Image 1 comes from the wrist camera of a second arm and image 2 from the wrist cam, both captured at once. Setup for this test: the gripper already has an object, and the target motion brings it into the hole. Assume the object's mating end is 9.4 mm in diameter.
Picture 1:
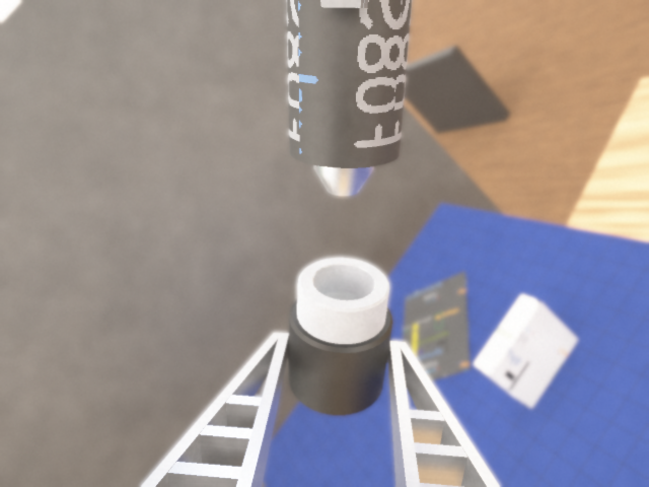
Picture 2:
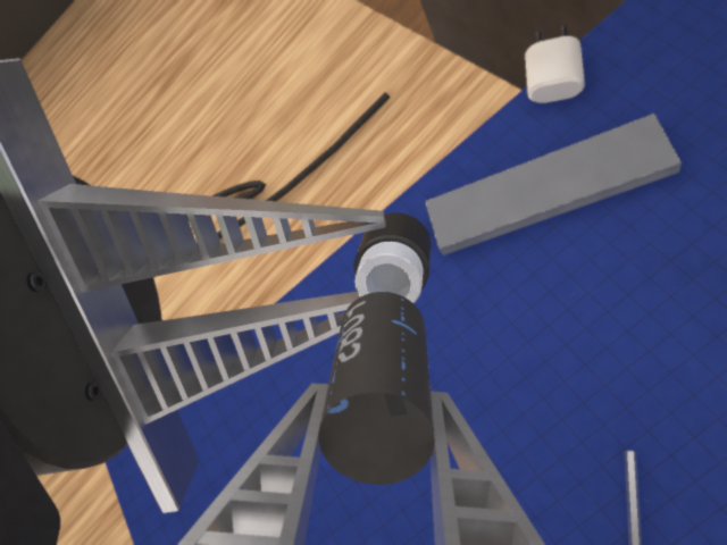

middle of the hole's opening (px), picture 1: [344, 280]
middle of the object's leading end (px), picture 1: [342, 190]
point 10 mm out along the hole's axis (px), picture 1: [348, 231]
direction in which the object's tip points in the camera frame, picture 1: [-0.01, 0.90, 0.43]
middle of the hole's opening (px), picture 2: [388, 284]
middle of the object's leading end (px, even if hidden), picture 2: [383, 314]
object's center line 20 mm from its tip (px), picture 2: [380, 367]
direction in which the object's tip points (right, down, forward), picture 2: [0.06, -0.40, 0.91]
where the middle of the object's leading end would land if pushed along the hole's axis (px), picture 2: [391, 278]
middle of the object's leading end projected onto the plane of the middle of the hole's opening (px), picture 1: [336, 276]
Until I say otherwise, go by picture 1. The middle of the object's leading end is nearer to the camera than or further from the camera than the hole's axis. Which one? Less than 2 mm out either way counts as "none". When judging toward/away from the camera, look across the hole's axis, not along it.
none
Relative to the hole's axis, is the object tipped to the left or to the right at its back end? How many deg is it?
2° left
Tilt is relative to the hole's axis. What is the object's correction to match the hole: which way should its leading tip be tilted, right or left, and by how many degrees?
Left, 2 degrees
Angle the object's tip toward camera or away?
away
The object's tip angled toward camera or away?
toward
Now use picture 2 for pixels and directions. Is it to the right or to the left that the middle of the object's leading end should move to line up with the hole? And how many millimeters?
0.5 mm left
